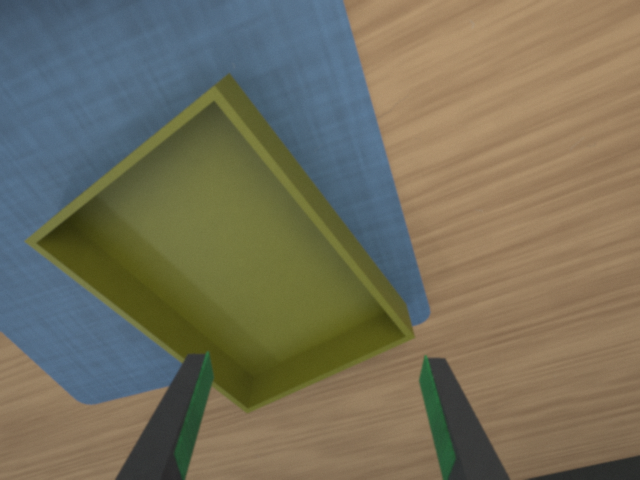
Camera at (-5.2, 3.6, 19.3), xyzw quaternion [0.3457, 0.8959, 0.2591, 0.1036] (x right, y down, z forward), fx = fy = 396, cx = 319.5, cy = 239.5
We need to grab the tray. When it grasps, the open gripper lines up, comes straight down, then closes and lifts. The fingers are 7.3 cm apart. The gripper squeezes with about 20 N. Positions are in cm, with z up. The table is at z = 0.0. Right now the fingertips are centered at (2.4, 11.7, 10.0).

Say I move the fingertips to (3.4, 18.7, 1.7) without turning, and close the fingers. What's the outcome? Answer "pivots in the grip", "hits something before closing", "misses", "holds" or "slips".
holds

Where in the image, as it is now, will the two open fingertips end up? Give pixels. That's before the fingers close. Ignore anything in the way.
(323, 320) and (444, 322)

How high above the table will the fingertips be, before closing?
1.7 cm
